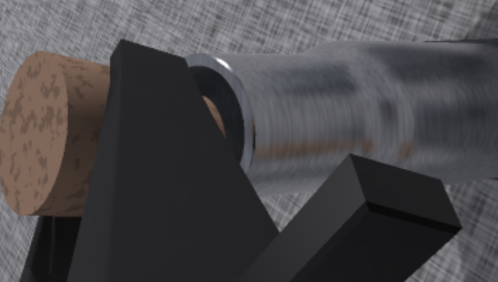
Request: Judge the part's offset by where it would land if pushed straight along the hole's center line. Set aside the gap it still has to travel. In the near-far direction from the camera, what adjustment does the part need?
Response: Move it farther from the camera.
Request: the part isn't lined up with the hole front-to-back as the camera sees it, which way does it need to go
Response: back, away from the camera
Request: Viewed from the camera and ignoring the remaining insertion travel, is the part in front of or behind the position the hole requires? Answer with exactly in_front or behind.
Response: in_front
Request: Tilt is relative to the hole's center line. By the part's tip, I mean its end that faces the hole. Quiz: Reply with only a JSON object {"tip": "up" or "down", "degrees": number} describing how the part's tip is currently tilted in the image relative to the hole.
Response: {"tip": "down", "degrees": 9}
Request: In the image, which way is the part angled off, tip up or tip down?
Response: Tip down
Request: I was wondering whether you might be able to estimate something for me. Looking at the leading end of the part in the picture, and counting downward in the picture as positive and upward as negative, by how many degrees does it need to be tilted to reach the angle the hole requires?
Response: -9°
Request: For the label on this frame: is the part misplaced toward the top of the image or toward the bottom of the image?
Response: Bottom
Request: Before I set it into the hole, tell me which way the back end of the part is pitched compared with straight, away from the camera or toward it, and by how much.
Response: Away from the camera by 4°
